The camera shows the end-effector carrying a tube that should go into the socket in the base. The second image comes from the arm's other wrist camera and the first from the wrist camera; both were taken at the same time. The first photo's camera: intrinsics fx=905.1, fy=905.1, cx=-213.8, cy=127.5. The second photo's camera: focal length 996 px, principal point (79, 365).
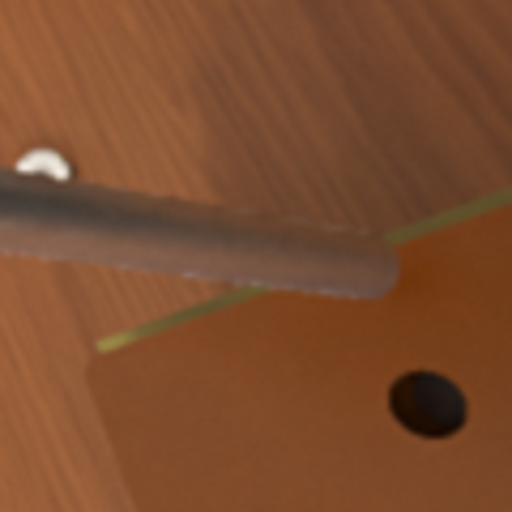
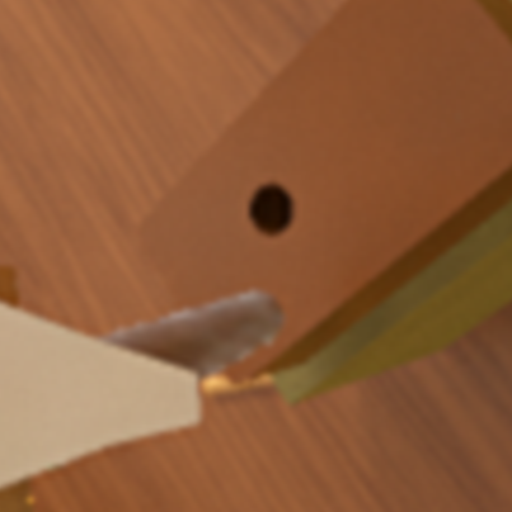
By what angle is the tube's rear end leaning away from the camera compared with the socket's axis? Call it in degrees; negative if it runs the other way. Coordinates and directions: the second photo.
-22

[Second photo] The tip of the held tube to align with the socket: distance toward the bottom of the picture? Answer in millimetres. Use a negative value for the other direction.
-21

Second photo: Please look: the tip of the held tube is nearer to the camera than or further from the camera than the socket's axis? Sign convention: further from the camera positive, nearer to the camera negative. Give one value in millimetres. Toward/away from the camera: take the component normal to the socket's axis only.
-6

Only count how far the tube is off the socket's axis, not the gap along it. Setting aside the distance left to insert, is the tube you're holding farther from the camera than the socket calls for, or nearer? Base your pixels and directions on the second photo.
Nearer

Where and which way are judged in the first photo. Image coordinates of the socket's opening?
(426, 404)

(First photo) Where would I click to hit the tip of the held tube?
(364, 265)

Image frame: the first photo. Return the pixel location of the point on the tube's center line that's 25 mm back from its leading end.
(255, 248)

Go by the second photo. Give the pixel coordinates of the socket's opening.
(271, 209)

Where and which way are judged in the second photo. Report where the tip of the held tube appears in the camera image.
(256, 318)

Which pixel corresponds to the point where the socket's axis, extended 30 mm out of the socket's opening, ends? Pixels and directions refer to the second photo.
(188, 216)

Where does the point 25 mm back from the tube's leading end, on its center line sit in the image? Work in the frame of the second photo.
(228, 330)

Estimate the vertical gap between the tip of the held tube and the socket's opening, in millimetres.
21

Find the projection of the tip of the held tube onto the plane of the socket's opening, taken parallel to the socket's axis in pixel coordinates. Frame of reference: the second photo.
(310, 306)

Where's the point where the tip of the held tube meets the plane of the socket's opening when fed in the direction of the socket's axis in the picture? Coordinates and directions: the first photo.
(391, 271)

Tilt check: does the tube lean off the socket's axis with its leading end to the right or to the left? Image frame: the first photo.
right

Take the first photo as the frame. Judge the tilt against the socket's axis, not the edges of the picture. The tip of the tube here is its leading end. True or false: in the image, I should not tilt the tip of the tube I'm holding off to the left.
False
